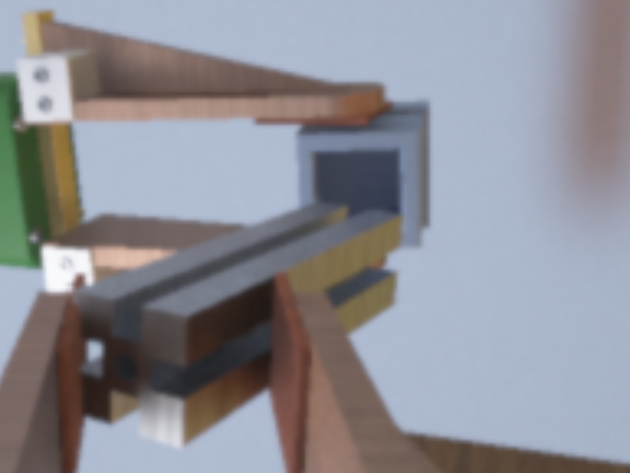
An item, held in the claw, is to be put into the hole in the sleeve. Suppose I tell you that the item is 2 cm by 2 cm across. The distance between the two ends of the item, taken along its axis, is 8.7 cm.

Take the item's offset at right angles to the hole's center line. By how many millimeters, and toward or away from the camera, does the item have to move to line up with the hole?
6.0 mm toward the camera.
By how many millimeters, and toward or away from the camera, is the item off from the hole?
6.0 mm away from the camera.
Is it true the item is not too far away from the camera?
No
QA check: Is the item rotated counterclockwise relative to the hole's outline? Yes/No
No
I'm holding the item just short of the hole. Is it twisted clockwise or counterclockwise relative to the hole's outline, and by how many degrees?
Clockwise, 5 degrees.
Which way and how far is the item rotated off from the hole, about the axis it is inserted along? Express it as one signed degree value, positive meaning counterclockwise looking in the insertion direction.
-5°
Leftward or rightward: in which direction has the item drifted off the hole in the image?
Rightward
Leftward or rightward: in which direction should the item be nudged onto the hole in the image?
Leftward
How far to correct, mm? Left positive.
3.6 mm
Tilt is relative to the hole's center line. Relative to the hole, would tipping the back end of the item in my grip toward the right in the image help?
Yes
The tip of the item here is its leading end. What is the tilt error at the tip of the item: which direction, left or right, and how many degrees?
Right, 18°
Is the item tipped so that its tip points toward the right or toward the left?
Its tip points toward the right.
